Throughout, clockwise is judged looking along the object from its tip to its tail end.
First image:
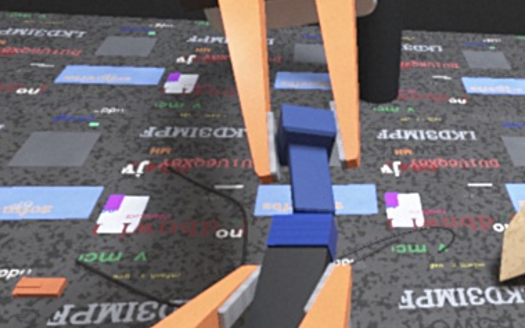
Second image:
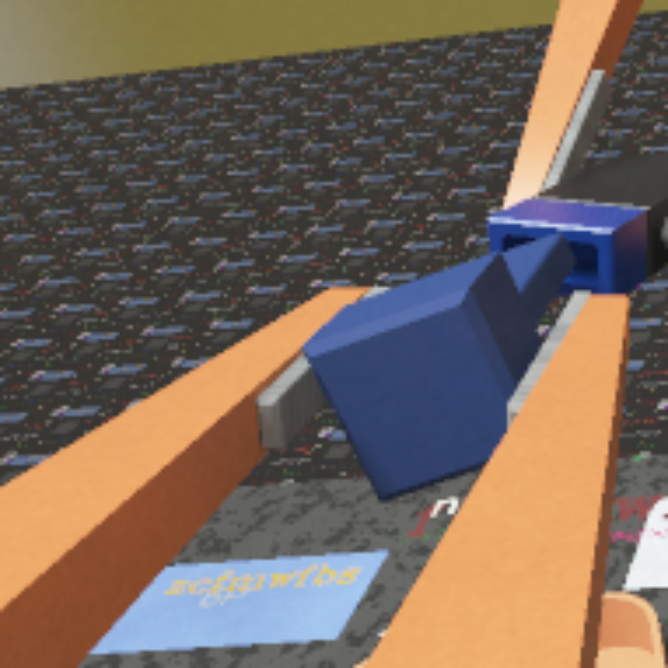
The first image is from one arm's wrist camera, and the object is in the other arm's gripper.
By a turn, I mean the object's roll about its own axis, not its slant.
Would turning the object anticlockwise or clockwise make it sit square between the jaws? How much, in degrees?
22 deg anticlockwise
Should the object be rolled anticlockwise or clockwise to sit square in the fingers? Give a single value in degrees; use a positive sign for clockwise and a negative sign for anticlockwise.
-22
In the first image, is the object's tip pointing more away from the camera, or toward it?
toward
